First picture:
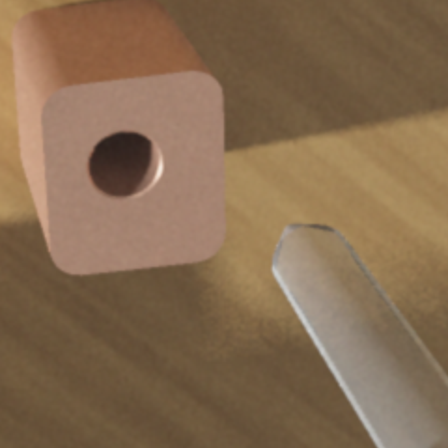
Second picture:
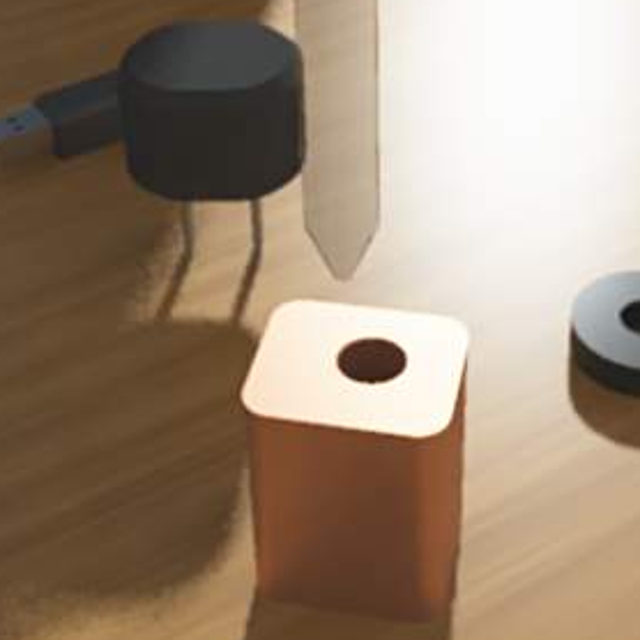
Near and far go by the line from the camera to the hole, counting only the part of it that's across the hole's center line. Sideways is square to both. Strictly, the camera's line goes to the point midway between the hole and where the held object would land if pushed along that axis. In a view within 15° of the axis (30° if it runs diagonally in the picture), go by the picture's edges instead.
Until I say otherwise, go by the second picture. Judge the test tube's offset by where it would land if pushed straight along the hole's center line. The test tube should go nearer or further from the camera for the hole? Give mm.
Further, 15 mm.

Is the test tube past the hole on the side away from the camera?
No

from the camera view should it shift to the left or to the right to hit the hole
to the right

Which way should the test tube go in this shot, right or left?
It should go right.
